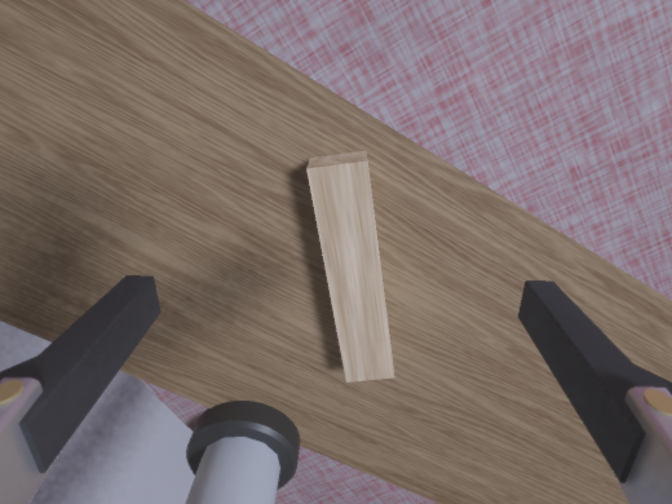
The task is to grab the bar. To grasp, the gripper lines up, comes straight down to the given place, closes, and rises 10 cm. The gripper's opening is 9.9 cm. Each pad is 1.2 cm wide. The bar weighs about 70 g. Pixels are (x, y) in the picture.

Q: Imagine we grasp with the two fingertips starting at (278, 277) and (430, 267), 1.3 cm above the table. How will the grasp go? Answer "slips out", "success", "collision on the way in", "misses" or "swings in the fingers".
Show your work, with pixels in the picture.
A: Way in: clear.
The fingers overlap it by 0.8 cm from their tips.
Width at the pads: 3.4 cm
Once gripped, the pads press on it head-on.
Weight: about 70 g
Center of mass: (355, 275), 0.4 cm horizontally from the middle of where it's gripped
The pads can hold that.
Answer: success
